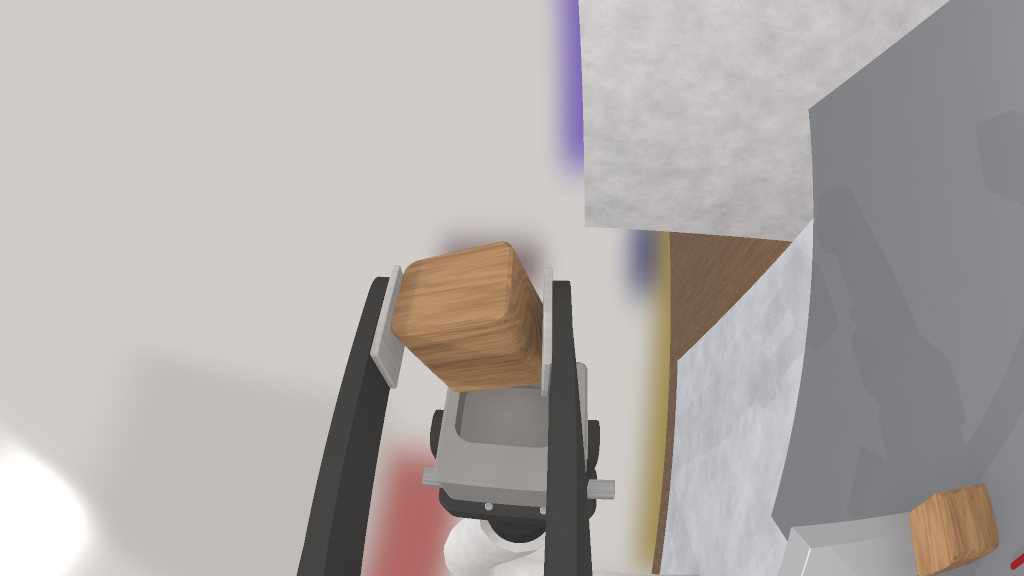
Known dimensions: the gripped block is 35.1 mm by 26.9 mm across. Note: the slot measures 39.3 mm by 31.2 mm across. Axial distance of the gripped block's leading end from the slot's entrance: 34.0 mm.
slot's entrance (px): (508,407)
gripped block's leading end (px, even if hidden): (500,352)
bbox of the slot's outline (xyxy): [452, 368, 560, 448]
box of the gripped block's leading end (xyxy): [450, 313, 549, 392]
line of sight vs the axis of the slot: 22 degrees
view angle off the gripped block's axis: 37 degrees
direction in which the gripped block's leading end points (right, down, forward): [0.35, 0.59, 0.73]
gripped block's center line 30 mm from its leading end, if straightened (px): (495,298)
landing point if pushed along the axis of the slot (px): (503,395)
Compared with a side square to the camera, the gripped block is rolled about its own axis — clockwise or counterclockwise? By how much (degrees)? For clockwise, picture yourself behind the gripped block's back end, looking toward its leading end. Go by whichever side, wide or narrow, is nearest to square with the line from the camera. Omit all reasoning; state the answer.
clockwise, 36 degrees
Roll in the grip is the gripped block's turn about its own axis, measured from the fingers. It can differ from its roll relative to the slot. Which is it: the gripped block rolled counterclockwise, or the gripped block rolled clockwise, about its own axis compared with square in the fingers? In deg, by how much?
0 degrees
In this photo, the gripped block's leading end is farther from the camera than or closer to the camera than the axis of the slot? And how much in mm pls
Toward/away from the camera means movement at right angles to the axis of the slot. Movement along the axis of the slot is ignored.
farther, 5.5 mm
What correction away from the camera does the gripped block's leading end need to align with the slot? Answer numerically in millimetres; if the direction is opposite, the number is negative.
-5.5
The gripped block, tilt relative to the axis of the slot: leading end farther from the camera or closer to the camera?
closer
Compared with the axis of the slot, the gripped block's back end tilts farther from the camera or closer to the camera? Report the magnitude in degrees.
farther, 3 degrees
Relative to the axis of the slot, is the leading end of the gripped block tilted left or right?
right
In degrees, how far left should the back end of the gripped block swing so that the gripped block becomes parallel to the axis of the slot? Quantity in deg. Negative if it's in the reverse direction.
-19
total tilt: 20 degrees
